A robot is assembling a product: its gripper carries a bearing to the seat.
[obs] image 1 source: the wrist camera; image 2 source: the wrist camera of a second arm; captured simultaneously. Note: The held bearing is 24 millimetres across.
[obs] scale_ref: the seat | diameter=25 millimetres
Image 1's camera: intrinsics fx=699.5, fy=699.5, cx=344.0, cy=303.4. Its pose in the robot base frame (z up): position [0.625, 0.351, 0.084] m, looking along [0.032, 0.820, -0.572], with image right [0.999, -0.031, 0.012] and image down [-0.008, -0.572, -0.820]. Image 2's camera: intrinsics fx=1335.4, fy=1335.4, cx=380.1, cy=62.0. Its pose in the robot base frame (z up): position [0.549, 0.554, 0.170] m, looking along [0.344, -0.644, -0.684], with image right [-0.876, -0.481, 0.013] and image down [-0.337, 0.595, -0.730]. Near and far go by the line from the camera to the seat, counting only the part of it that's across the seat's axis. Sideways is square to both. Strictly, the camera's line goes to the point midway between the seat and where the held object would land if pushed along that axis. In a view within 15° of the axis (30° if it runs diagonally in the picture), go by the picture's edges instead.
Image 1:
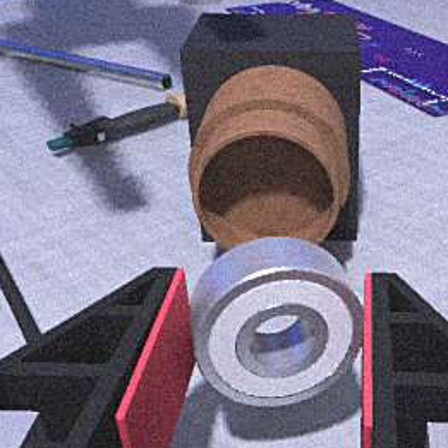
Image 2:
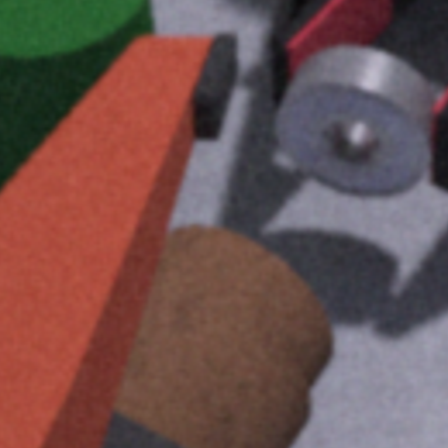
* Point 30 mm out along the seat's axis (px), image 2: (358, 154)
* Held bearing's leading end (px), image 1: (271, 308)
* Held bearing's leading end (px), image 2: (352, 142)
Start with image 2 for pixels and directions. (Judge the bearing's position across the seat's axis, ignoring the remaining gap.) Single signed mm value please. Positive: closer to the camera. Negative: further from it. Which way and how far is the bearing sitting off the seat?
-2
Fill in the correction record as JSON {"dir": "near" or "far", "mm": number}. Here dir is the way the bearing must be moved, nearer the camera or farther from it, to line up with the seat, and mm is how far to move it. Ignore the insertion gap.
{"dir": "near", "mm": 2}
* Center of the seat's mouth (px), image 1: (266, 199)
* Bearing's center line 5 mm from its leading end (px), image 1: (278, 328)
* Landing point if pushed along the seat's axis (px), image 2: (230, 298)
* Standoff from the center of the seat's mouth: 33 mm
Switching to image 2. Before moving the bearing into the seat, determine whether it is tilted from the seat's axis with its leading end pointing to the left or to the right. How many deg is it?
Right, 12°
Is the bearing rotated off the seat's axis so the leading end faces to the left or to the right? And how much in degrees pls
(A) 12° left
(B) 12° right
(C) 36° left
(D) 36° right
B
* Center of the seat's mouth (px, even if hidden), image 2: (246, 300)
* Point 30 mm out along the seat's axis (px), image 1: (254, 290)
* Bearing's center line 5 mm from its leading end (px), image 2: (361, 119)
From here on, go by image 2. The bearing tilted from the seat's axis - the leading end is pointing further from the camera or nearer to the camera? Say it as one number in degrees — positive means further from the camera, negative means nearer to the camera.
-6
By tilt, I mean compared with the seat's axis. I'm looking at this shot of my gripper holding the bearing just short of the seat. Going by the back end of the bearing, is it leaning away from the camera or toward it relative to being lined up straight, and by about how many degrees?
Away from the camera, 6°
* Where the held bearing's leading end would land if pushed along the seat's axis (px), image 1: (281, 206)
